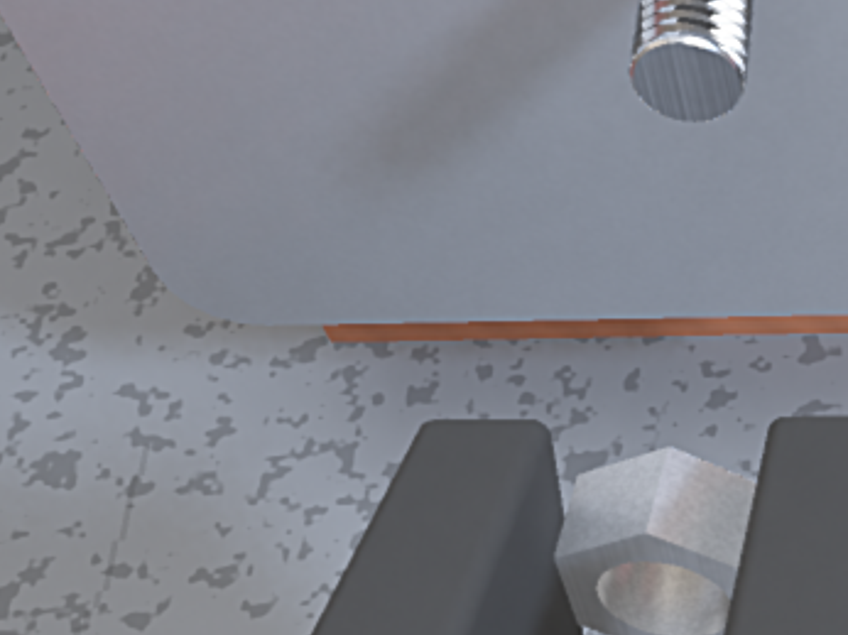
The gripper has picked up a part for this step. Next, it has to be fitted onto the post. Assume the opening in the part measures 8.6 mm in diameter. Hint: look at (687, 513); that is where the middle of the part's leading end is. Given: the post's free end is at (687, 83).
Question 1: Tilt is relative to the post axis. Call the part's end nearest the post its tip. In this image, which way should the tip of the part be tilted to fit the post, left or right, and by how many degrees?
Left, 7 degrees
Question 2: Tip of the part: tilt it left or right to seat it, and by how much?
Left by 7°
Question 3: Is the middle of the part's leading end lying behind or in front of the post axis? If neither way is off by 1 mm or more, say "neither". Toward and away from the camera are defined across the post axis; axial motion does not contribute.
Behind
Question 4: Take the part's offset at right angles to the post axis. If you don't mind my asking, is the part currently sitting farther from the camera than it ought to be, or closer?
farther
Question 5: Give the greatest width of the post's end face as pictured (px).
115 px
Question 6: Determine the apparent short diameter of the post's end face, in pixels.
82 px
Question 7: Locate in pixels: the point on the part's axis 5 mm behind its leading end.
(671, 577)
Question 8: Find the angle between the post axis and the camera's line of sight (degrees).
44°
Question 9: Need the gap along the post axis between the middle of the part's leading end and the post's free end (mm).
28 mm
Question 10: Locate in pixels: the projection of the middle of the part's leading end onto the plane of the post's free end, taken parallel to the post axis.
(720, 190)
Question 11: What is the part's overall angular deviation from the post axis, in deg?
7°
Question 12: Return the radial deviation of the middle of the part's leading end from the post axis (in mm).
10 mm
